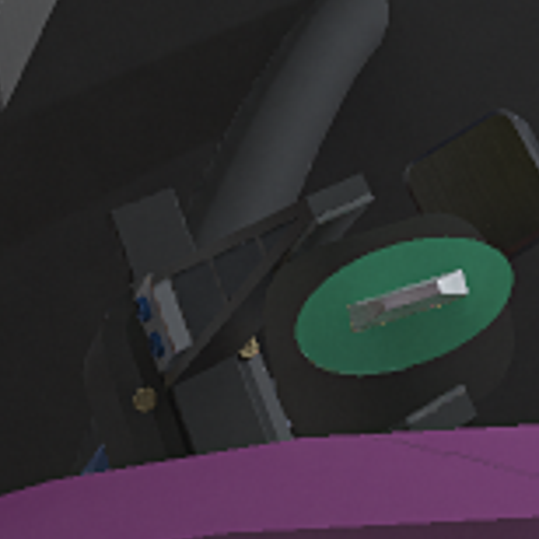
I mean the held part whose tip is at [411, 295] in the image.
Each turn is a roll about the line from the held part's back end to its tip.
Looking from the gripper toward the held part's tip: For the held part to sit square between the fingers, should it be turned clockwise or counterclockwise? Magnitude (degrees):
11.3° clockwise
